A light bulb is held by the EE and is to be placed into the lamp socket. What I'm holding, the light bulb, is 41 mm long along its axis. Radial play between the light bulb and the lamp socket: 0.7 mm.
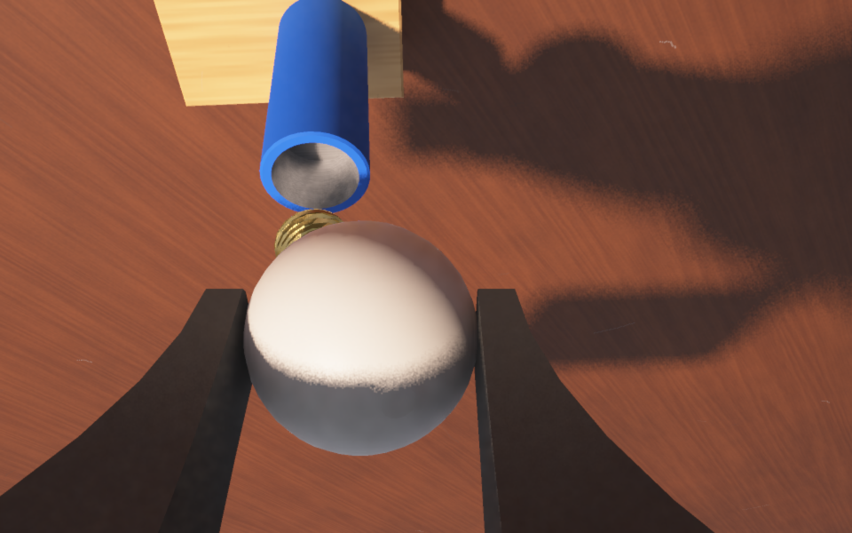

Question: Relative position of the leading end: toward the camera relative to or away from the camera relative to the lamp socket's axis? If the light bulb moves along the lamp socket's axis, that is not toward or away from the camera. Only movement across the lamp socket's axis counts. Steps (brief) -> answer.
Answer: Leading end at x=312, y=243, lamp socket at x=315, y=177
Gap along the axis ≈ 9.2 mm
Pushed straight in, it lands at x=314, y=202
Its miss has a component of 24.8 px away from the camera
Scale that way ≈ 4.72 px/mm
Offset = 24.8 / 4.72 = 5.3 mm
Final answer: Away
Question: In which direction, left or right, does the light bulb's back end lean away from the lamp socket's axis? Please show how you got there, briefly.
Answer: Leading end at x=312, y=243
30 mm back along its center line: x=367, y=345
If it were straight, that would be at x=303, y=420
The difference has a component of 58.4 px right
At about 8.41 px/mm, that's 58.4 / 8.41 = 6.9 mm
Its back end leans asin(6.9 / 30) = 13° that way, so its leading end points left
Final answer: Right
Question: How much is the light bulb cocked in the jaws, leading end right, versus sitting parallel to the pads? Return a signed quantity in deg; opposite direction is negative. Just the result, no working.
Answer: -20
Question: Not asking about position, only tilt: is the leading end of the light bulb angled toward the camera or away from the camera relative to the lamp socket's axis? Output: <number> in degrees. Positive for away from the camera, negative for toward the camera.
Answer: +24
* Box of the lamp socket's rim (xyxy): [271, 142, 359, 208]
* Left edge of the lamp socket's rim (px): x=271, y=174
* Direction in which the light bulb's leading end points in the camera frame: [-0.35, -0.42, 0.84]
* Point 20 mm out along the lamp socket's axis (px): x=310, y=275
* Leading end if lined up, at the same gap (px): x=313, y=219
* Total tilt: 27°
